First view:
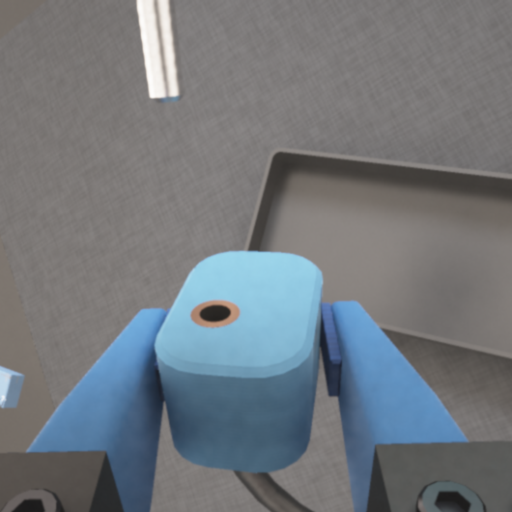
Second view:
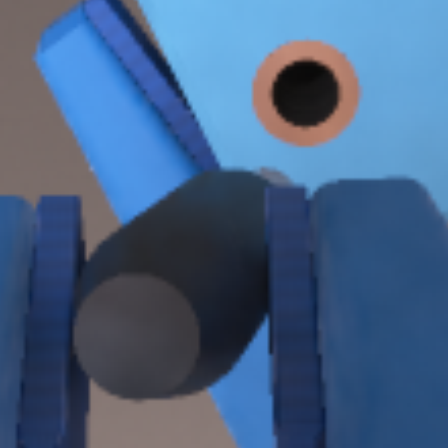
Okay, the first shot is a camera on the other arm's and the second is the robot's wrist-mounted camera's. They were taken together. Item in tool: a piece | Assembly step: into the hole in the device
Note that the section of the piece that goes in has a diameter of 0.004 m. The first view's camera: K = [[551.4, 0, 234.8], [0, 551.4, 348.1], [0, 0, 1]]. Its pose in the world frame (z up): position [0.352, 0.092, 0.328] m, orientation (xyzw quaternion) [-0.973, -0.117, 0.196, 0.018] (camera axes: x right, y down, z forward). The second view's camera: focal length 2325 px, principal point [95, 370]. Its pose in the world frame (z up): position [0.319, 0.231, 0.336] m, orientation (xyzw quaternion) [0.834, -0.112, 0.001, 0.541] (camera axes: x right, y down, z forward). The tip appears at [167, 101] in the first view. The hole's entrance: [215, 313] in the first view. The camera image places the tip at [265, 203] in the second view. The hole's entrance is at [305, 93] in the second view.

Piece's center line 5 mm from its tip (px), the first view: [161, 51]
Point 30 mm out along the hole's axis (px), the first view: [192, 89]
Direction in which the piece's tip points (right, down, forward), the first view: [0.08, 0.88, 0.47]
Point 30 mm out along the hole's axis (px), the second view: [318, 184]
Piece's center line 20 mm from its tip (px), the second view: [223, 246]
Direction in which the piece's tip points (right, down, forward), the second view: [0.17, -0.17, 0.97]
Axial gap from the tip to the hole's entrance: 28.8 mm
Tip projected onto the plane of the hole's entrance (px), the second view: [262, 112]
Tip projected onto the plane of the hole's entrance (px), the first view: [194, 311]

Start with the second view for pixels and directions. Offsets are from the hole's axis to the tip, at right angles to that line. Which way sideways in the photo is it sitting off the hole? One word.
left

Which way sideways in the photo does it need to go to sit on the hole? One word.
right

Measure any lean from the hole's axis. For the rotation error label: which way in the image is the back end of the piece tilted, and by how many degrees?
Left, 6°

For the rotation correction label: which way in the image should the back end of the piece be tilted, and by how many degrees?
Right, 6°

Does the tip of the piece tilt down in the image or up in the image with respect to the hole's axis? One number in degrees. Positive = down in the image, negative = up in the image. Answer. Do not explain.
6

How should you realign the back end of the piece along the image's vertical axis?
Tilt it down

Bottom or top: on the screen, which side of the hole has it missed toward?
bottom

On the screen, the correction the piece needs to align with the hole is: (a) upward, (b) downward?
(a) upward
